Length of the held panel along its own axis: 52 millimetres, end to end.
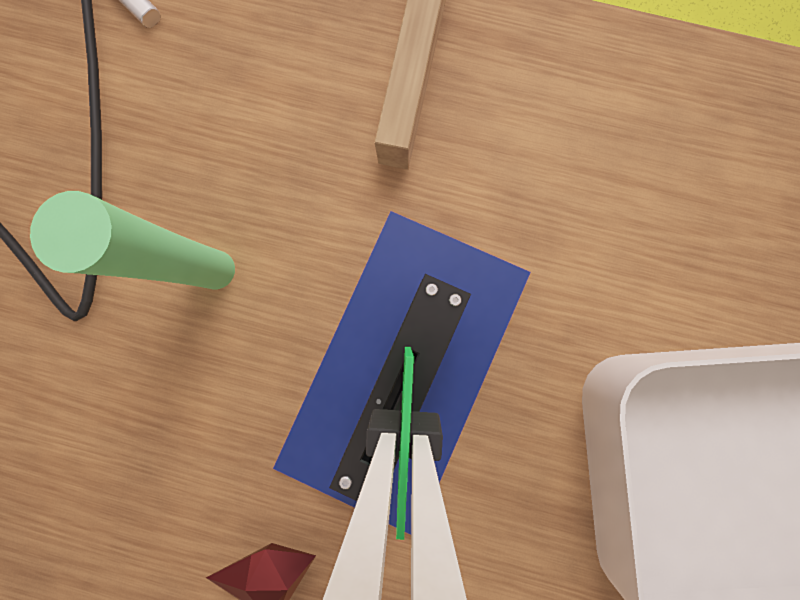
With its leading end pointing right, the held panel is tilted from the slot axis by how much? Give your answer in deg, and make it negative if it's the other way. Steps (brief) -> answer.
Leading end at (404,405)
50 mm back along its center line: (404,444)
If it were straight, that would be at (403,448)
The difference has a component of 1.9 px right
At about 3.53 px/mm, that's 1.9 / 3.53 = 0.5 mm
Its rear end leans asin(0.5 / 50) = 1° that way, so its leading end points left
So: -1

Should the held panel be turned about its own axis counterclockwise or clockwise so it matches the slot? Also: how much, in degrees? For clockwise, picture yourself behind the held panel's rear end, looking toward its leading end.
21° clockwise

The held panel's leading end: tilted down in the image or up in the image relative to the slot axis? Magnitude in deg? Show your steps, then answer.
Leading end at (404,405)
50 mm back along its center line: (404,444)
If it were straight, that would be at (403,448)
The difference has a component of 3.7 px up in the image
At about 3.61 px/mm, that's 3.7 / 3.61 = 1.0 mm
Its rear end leans asin(1.0 / 50) = 1° that way, so its leading end points down in the image
So: 1° down

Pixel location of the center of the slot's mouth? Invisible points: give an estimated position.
(389,406)

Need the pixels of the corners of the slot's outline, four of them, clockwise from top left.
(410,350), (418,354), (369,463), (361,460)

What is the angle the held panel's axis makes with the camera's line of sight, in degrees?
12

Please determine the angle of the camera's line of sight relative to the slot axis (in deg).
14

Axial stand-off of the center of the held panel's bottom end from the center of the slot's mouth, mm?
Hard to tell when looking along the axis: about 0 to 13 mm. A look from the side would help.

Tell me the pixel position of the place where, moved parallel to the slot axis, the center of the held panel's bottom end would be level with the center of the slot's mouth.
(404,404)
